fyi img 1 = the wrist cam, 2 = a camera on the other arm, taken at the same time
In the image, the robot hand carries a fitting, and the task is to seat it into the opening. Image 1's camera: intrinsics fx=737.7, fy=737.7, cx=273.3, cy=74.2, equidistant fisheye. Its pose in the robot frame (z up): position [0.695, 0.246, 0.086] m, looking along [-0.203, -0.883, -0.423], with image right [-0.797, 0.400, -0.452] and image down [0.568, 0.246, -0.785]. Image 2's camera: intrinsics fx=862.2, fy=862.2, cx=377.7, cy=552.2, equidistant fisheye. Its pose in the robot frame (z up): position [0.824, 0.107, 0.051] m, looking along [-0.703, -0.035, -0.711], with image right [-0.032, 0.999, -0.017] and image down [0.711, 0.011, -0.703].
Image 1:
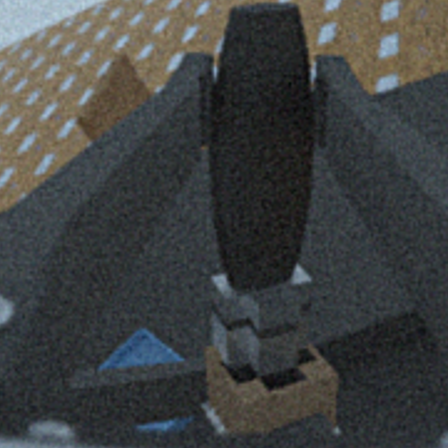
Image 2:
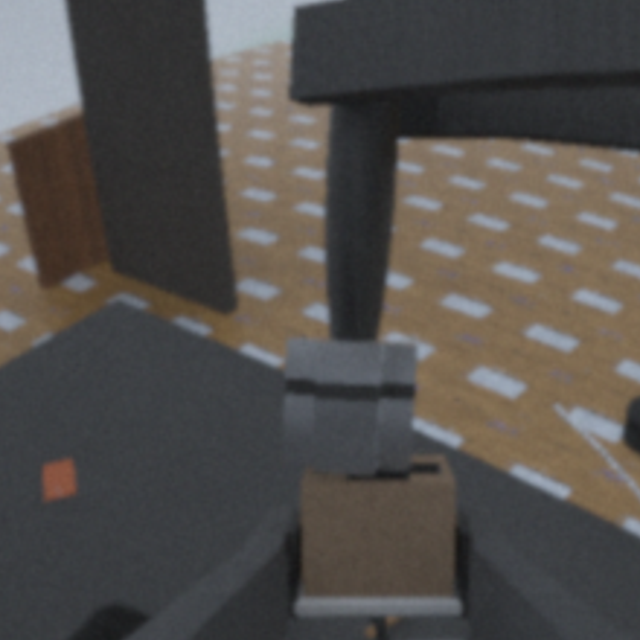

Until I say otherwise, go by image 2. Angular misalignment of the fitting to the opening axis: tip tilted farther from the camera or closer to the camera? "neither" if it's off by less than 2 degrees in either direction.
neither

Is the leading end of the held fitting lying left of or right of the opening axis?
left

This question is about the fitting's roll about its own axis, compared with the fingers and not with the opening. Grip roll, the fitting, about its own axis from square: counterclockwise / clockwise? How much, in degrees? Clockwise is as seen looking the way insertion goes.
counterclockwise, 23 degrees

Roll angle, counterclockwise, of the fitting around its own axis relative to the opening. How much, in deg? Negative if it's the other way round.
-2

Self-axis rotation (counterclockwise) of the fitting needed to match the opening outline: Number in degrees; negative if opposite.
+2

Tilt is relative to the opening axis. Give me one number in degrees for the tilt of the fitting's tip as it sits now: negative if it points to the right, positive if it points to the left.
+3°

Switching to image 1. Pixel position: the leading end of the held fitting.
(260, 347)

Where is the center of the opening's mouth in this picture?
(268, 361)

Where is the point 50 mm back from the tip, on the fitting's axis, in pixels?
(262, 183)

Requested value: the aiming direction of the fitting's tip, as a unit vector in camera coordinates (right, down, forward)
[-0.02, 0.95, 0.31]

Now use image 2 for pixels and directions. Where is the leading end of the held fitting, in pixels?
(348, 463)

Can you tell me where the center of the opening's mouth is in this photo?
(378, 467)

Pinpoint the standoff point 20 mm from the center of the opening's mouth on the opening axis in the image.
(378, 359)

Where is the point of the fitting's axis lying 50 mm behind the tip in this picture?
(361, 191)

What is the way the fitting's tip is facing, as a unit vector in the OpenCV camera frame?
[-0.05, 0.96, 0.27]

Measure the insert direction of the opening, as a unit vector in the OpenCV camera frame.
[0.00, 0.96, 0.29]

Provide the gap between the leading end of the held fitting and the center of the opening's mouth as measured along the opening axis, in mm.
1 mm

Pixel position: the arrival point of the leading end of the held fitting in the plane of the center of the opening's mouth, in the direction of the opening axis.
(348, 467)

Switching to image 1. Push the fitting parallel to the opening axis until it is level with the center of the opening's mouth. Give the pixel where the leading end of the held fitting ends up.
(260, 349)

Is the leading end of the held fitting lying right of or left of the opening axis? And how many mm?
left, 2 mm

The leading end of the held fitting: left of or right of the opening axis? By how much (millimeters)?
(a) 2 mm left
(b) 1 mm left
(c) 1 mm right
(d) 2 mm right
a
